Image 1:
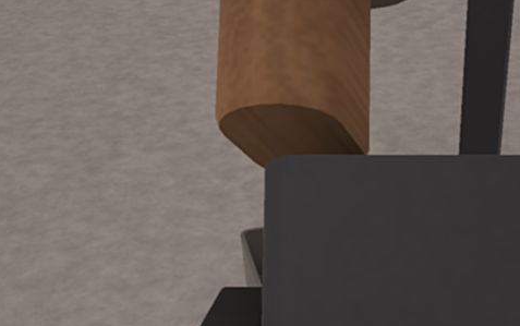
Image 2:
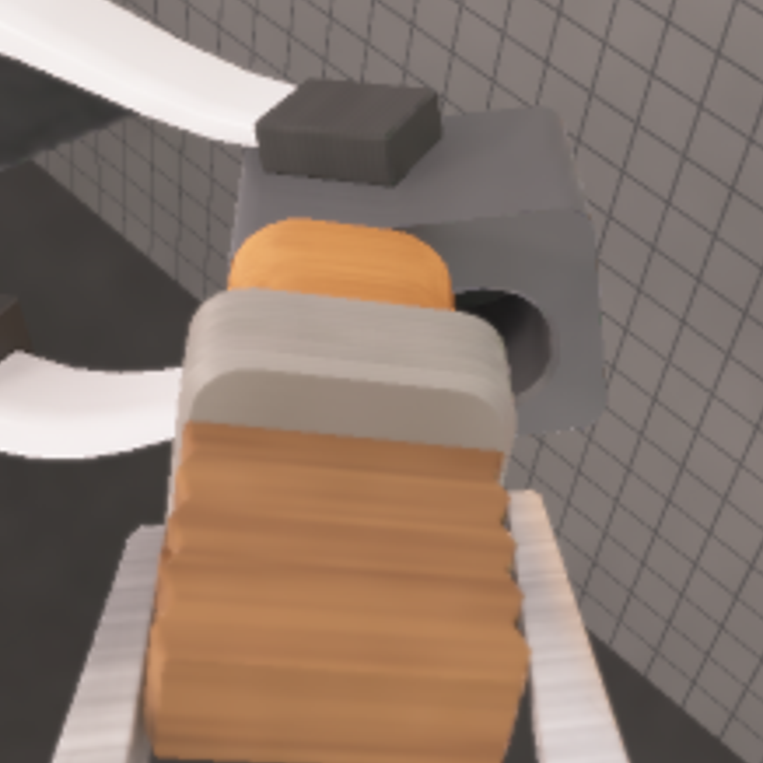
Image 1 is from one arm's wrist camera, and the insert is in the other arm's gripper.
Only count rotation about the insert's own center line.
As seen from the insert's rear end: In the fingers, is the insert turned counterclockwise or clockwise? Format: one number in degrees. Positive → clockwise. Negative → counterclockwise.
13
